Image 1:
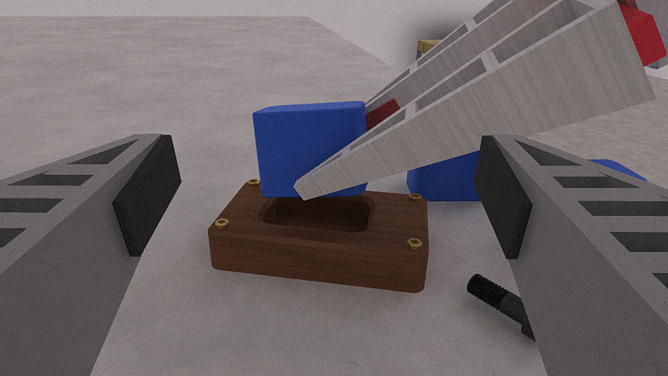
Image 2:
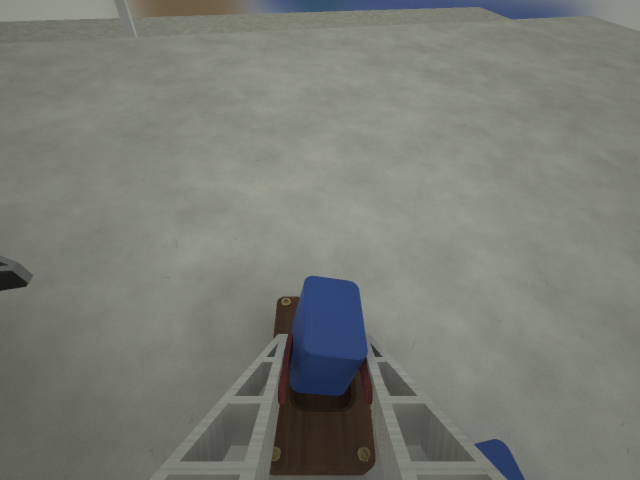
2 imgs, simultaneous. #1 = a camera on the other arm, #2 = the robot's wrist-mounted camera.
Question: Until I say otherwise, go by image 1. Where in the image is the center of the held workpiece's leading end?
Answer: [317, 187]
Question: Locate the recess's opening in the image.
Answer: [318, 208]
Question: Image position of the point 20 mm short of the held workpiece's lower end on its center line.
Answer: [312, 139]
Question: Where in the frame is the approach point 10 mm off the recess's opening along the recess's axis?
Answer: [318, 187]
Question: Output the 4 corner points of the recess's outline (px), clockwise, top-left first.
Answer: [278, 189], [372, 198], [365, 231], [258, 220]
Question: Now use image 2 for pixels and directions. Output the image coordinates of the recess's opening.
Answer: [322, 361]
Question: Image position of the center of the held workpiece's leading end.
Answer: [317, 352]
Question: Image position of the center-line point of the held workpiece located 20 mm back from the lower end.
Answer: [327, 329]
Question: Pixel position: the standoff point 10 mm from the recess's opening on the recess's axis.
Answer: [323, 353]
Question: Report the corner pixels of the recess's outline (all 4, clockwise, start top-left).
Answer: [296, 323], [347, 324], [352, 407], [292, 406]
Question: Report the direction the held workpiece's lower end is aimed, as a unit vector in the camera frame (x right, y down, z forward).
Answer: [-0.22, 0.74, 0.63]
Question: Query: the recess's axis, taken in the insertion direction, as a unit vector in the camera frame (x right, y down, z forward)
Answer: [-0.06, 0.67, 0.74]
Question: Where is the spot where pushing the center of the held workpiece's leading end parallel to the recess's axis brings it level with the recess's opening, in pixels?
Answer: [316, 361]
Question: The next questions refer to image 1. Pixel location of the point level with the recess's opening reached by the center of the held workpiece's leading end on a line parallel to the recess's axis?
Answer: [316, 212]
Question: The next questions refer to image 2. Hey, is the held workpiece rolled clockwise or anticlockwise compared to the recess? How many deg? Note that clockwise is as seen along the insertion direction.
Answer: 0 deg
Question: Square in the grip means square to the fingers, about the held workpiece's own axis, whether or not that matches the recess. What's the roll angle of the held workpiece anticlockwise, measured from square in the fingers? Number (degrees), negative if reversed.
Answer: +1
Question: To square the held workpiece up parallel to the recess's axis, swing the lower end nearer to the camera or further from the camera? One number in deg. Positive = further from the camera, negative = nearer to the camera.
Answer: +8
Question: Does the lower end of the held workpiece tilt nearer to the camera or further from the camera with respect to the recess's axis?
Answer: nearer
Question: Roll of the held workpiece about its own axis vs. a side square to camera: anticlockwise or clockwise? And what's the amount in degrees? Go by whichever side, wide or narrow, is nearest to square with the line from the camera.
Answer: 21 deg anticlockwise
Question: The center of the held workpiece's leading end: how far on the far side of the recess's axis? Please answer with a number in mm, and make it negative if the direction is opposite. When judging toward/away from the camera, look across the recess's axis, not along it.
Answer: -0.5
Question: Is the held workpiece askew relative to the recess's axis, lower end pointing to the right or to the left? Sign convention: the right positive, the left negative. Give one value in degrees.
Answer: -8
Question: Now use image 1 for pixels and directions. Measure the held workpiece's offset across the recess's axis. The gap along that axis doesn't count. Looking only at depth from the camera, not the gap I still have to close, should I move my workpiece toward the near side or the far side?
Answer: Toward the far side.
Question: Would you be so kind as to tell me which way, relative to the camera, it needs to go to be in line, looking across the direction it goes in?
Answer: Away from the camera
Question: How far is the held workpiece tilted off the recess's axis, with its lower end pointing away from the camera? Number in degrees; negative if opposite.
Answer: -10
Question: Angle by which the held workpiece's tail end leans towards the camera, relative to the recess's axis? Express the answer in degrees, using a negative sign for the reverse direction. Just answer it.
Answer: -10
